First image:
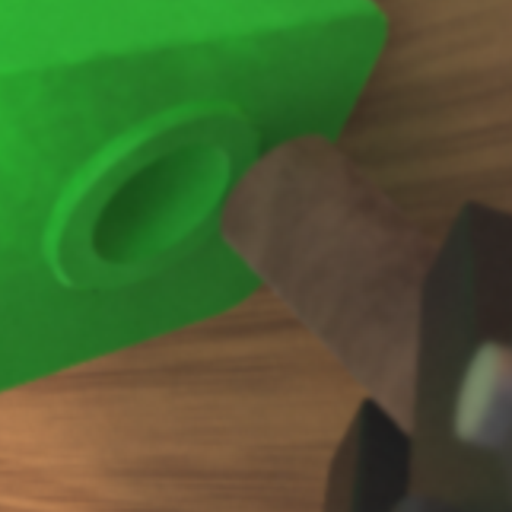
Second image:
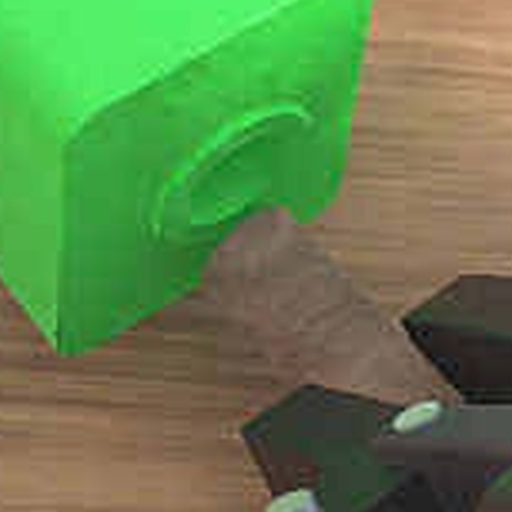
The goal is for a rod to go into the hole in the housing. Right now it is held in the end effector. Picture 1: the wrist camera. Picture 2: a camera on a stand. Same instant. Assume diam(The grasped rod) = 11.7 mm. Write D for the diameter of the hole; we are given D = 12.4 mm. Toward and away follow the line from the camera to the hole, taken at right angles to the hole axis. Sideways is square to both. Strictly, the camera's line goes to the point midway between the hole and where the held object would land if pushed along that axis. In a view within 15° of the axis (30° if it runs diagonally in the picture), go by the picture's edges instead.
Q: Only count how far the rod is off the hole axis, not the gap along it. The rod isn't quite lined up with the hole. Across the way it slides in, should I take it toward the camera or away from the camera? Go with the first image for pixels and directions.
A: toward

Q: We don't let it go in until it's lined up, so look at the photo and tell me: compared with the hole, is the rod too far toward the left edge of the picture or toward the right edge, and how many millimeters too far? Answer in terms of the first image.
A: Toward the right edge, 7.6 mm

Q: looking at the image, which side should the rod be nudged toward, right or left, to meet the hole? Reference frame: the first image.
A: left

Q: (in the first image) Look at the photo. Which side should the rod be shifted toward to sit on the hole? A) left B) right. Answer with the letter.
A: A

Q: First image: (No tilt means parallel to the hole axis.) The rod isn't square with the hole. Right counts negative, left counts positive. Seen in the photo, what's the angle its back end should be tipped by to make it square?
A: 2°

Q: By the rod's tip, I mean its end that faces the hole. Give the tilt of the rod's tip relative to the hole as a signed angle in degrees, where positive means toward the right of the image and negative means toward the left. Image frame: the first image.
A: -2°

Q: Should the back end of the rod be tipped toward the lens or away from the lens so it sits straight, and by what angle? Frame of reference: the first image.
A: Away from the lens, 2°

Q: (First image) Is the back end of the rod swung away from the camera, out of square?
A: No
